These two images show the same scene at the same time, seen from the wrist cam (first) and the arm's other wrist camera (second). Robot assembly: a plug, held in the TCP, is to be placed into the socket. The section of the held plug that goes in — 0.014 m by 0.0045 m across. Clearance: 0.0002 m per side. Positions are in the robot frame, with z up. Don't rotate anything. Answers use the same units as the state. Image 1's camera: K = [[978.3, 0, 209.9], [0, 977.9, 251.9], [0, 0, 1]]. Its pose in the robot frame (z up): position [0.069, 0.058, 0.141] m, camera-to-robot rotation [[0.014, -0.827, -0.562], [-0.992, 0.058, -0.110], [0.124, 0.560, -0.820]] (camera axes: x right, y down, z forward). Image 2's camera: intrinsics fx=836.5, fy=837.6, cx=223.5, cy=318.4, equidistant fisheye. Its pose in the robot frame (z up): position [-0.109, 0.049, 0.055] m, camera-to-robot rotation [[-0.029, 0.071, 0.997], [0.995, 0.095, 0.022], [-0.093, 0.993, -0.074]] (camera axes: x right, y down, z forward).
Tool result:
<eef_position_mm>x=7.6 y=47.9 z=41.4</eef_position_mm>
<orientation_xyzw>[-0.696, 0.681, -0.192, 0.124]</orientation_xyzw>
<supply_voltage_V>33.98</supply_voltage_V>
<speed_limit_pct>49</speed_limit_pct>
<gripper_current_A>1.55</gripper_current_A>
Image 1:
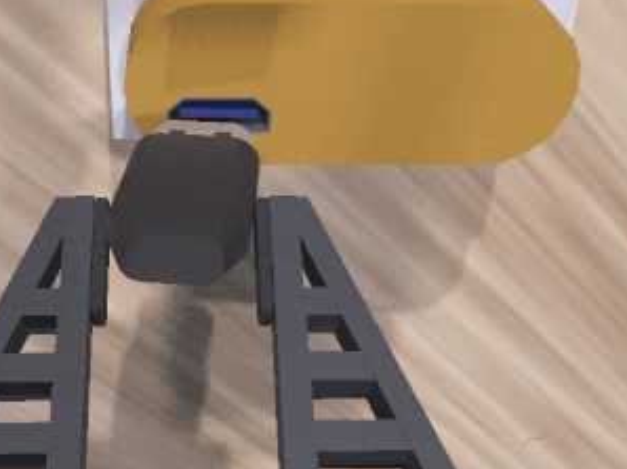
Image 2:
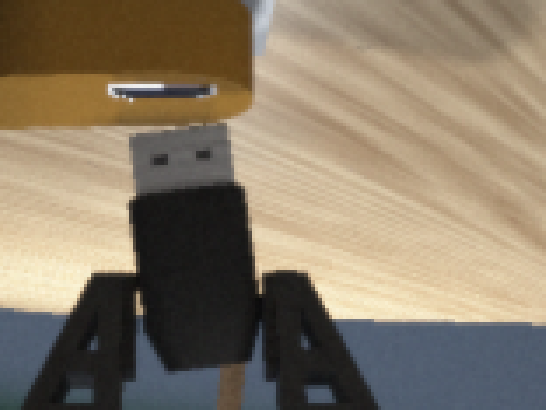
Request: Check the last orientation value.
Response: [-0.696, 0.681, -0.192, 0.124]

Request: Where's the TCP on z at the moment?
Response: 41.4

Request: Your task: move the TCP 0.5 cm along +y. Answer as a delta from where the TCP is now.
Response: x=0.0 y=5.0 z=0.0
